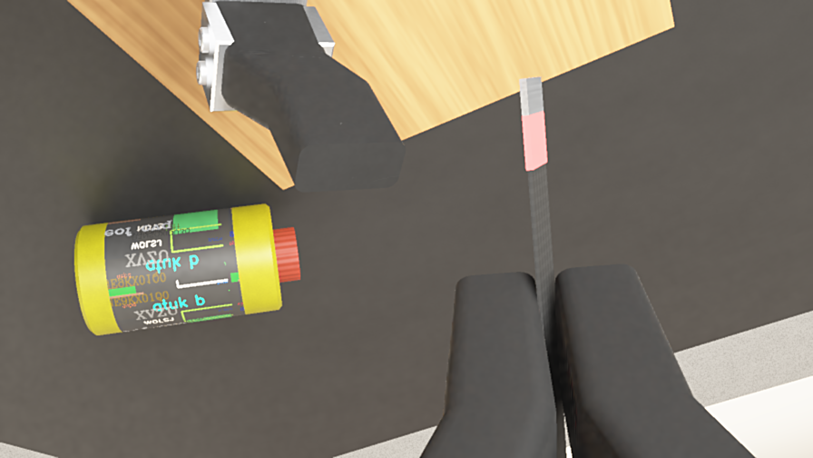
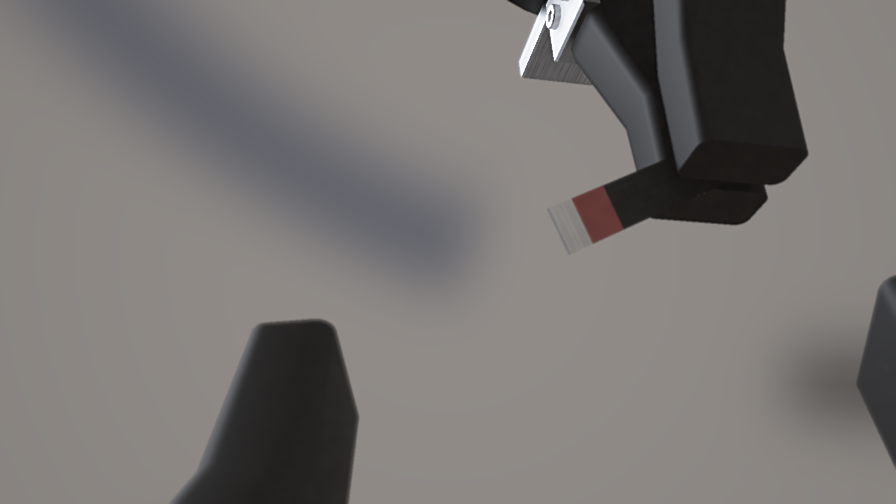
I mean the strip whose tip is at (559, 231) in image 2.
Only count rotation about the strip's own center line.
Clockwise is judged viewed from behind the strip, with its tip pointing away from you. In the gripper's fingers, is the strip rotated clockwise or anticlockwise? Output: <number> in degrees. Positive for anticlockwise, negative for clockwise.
18

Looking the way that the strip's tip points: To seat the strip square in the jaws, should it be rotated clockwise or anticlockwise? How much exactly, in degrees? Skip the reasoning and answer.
18 deg clockwise

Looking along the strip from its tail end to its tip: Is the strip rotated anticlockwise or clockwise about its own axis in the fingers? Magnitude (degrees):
18 deg anticlockwise

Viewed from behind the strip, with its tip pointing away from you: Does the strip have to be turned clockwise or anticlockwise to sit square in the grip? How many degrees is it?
18 deg clockwise
